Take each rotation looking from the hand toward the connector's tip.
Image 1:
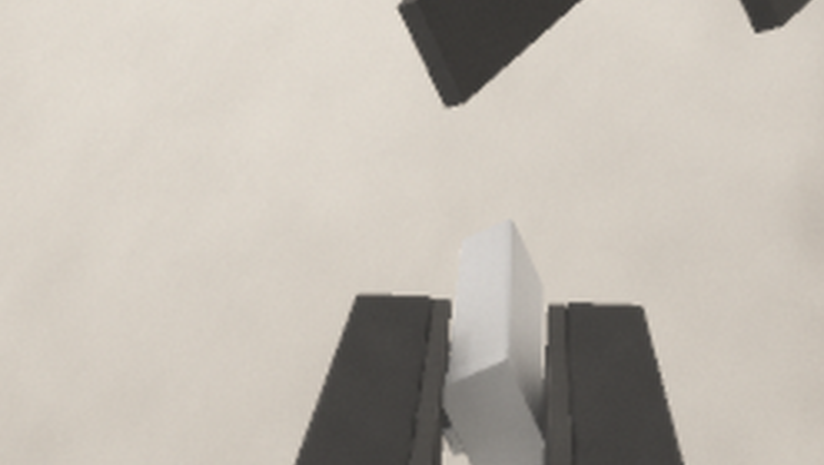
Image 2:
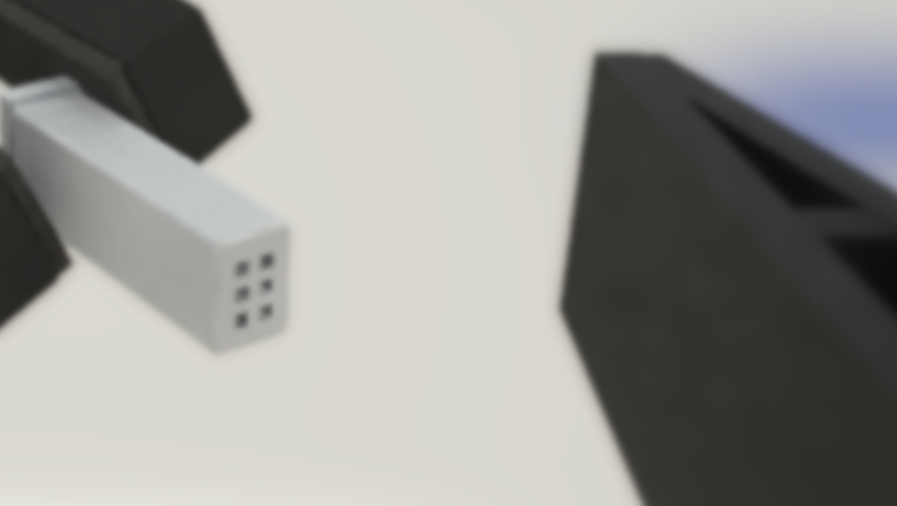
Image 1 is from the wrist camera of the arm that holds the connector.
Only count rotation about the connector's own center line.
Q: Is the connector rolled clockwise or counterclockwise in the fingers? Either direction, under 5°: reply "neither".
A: counterclockwise
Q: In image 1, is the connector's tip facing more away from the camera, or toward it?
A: away
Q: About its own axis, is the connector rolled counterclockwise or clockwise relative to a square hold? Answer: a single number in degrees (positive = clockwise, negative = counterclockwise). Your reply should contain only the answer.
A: -27
